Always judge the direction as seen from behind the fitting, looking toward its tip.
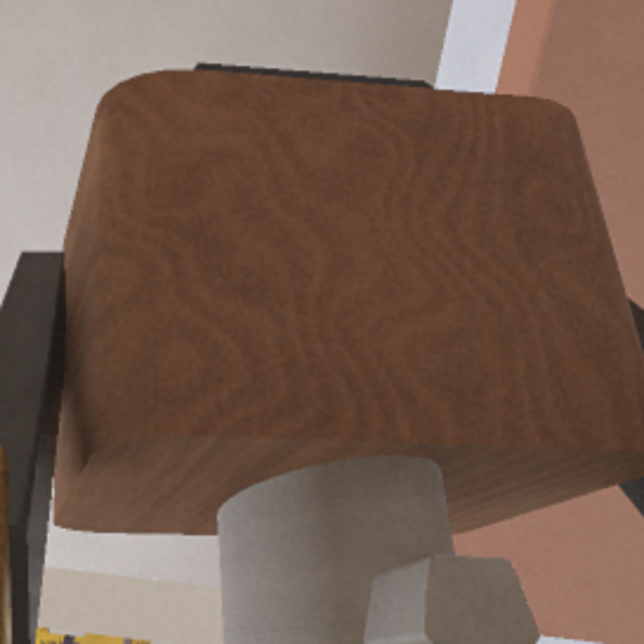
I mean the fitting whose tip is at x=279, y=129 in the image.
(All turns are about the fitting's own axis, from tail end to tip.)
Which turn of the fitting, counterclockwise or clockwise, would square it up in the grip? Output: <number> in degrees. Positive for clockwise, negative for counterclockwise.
-8

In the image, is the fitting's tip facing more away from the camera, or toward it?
Away

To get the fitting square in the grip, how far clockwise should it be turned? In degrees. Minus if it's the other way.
-8
